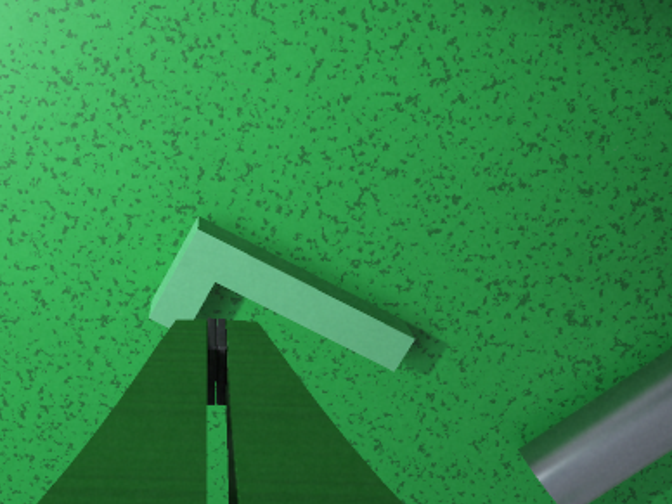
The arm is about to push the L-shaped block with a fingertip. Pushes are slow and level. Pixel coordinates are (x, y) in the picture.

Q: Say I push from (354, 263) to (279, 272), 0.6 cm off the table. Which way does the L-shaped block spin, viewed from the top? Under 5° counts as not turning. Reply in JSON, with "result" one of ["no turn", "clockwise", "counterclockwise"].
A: {"result": "no turn"}
